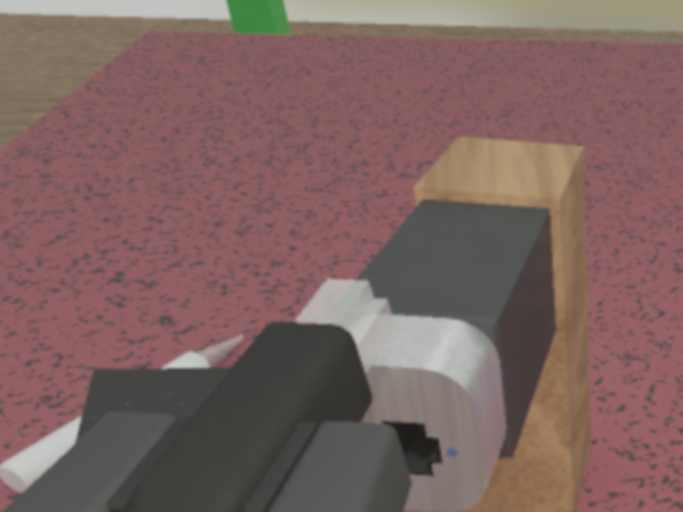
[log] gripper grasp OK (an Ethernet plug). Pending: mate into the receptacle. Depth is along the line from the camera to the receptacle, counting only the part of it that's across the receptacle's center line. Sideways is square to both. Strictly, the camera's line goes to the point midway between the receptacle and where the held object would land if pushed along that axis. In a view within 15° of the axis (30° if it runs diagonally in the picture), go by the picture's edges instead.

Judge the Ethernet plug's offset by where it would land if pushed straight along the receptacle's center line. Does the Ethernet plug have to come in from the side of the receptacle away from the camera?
No
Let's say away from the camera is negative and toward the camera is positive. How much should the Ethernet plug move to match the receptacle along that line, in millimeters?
-27.1 mm
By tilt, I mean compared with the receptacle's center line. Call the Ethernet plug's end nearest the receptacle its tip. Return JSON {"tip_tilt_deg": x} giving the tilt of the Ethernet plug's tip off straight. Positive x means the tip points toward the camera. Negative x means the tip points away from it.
{"tip_tilt_deg": 4.8}
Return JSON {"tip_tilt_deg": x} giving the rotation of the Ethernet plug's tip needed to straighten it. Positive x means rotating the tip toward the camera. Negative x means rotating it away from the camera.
{"tip_tilt_deg": -4.8}
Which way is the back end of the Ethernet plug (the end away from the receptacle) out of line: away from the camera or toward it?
Away from the camera
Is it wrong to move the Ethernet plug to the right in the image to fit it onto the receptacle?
No
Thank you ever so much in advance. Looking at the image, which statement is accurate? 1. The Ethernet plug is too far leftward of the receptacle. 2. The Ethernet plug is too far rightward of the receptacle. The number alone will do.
1
